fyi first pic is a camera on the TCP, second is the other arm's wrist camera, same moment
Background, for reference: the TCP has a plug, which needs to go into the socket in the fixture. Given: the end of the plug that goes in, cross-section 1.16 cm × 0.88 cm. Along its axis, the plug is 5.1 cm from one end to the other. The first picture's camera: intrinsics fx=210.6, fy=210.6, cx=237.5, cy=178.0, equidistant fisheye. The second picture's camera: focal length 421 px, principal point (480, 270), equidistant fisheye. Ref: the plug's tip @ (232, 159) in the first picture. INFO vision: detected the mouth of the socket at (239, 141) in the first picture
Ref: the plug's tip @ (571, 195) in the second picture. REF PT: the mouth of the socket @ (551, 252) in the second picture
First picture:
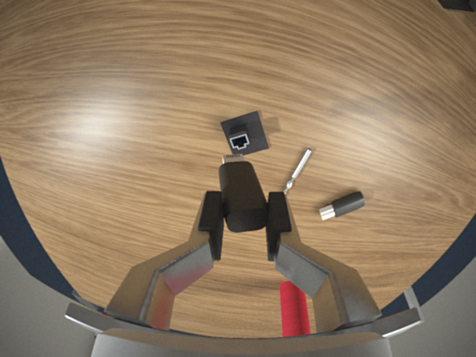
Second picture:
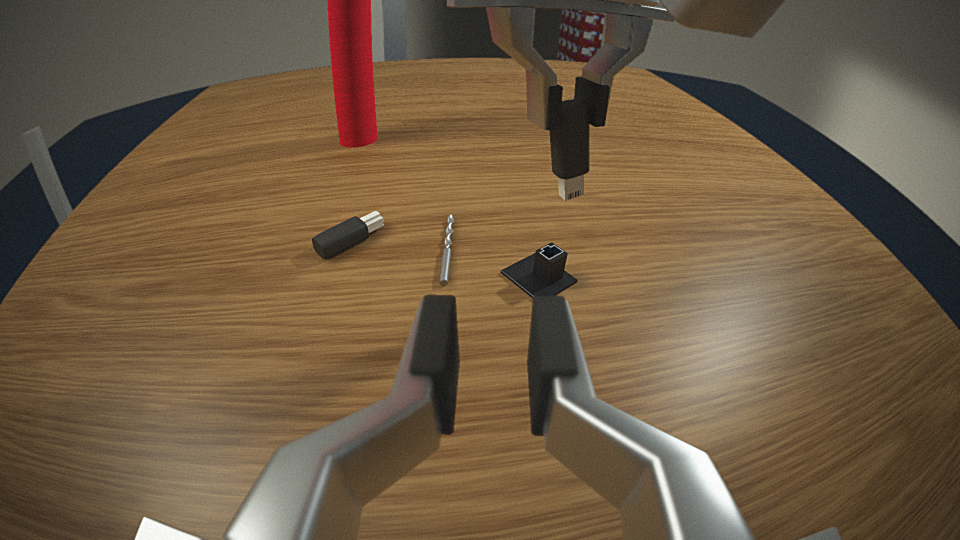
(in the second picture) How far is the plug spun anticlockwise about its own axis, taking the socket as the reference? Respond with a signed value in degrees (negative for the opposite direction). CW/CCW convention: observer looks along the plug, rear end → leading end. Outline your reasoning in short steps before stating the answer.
Across its leading end, its midline runs from (561, 198) to (580, 192)
Matched to the socket, that would run from (564, 199) to (578, 190)
So it's rolled about 18° clockwise
Final answer: -18

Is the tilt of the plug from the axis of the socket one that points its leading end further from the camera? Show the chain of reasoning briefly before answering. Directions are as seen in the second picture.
If it were straight, the plug would be seen about 61° from end-on
It's seen about 56° from end-on
Its rear end leans 61 - 56 = 5° nearer to the camera, so its leading end points further from the camera
Final answer: yes

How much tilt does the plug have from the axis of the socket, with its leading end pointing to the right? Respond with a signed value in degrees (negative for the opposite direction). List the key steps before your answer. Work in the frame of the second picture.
Leading end at (571, 195)
50 mm back along its center line: (568, 107)
If it were straight, that would be at (586, 105)
The difference has a component of 17.4 px to the left
At about 2.12 px/mm, that's 17.4 / 2.12 = 8.2 mm
Its rear end leans asin(8.2 / 50) = 9° that way, so its leading end points to the right
Final answer: 9

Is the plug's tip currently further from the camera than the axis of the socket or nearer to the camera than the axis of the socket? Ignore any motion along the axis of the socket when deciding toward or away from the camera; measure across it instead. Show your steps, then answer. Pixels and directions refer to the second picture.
The second picture: leading end at (571, 195), socket at (551, 252)
The first picture: leading end at (232, 159), socket at (239, 141)
Let g be the gap along the axis, d the offset away from the second picture's camera, and s the offset to the right in the second picture
s ≈ 5.3 mm
In the second picture it looks 31.7 mm out along the axis: 0.8 g + 0.6 d - 0.01 s = 31.7
In the first picture it looks 11.0 mm out along the axis: 0.39 g + 0.81 d - 0.44 s = 11.0
Solving: g = 42.8 mm, d = -4.1 mm
Final answer: nearer
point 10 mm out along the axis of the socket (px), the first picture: (238, 146)
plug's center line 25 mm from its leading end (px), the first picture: (238, 183)
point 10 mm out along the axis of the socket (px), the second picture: (554, 238)
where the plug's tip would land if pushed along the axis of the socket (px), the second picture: (559, 257)
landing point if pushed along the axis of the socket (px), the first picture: (236, 133)

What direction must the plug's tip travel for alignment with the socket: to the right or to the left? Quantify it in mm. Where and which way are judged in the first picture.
2.9 mm right

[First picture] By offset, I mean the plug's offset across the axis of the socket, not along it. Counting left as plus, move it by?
-2.9 mm
